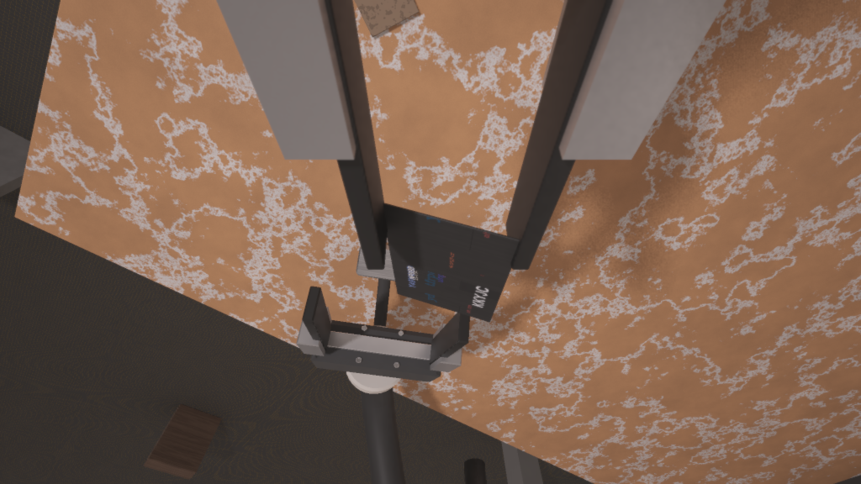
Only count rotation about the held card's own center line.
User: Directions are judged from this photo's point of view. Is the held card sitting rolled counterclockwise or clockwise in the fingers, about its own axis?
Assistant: Clockwise
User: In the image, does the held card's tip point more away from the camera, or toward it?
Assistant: Away
